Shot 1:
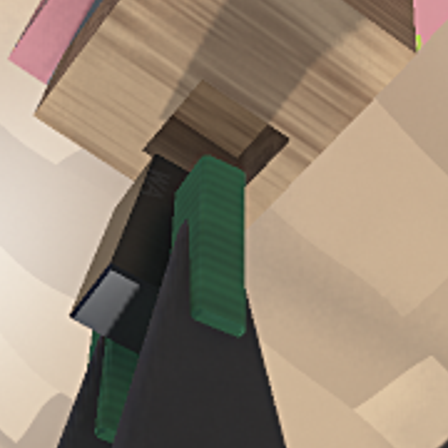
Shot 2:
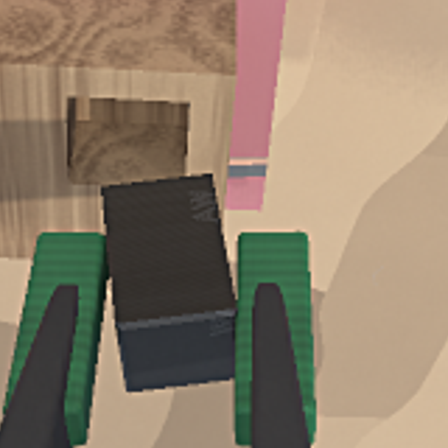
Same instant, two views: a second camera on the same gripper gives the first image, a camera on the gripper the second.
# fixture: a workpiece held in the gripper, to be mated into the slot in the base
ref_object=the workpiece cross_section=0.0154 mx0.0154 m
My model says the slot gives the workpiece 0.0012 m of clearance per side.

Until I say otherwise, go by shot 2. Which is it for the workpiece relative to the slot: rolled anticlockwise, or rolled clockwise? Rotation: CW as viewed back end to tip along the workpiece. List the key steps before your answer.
Across its tip, its midline runs from (110, 219) to (209, 207)
Matched to the slot, that would run from (109, 216) to (209, 210)
So it's rolled about 5° anticlockwise
Final answer: anticlockwise
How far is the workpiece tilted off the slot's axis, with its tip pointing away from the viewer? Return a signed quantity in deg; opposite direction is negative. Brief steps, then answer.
Tip at (159, 213)
20 mm back along its center line: (176, 326)
If it were straight, that would be at (153, 324)
The difference has a component of 1.4 px away from the viewer
At about 4.72 px/mm, that's 1.4 / 4.72 = 0.3 mm
Its back end leans asin(0.3 / 20) = 1° that way, so its tip points toward the viewer
Final answer: -1
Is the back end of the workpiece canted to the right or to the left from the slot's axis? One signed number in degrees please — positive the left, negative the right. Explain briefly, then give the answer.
Tip at (159, 213)
20 mm back along its center line: (176, 326)
If it were straight, that would be at (153, 324)
The difference has a component of 22.8 px to the right
At about 7.66 px/mm, that's 22.8 / 7.66 = 3.0 mm
Its back end leans asin(3.0 / 20) = 9° that way, so its tip points to the left
Final answer: -9
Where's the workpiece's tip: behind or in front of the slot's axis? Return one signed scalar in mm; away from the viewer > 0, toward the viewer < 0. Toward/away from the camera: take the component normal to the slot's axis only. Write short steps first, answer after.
Shot 2: tip at (159, 213), slot at (127, 144)
Shot 1: tip at (177, 202), slot at (215, 144)
Let g be the gap along the axis, d the offset away from shot 2's camera, and s the offset to the right in shot 2
s ≈ 5.5 mm
In shot 2 it looks 9.3 mm out along the axis: 0.69 g + 0.72 d - 0.02 s = 9.3
In shot 1 it looks 10.3 mm out along the axis: 0.57 g - 0.37 d + 0.73 s = 10.3
Solving: g = 12.0 mm, d = 1.5 mm
Final answer: 1.5
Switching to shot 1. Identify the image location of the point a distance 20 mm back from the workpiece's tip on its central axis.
(143, 294)
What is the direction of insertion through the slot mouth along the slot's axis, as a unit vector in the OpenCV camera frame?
[0.11, -0.51, 0.85]
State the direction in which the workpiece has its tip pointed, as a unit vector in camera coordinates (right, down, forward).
[0.21, -0.60, 0.78]
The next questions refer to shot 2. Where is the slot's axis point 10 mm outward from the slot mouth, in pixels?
(122, 193)
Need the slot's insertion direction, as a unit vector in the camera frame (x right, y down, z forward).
[-0.01, -0.65, 0.76]
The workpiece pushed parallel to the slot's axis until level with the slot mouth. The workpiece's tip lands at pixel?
(163, 155)
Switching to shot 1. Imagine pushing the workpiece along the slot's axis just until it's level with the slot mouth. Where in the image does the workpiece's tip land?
(188, 159)
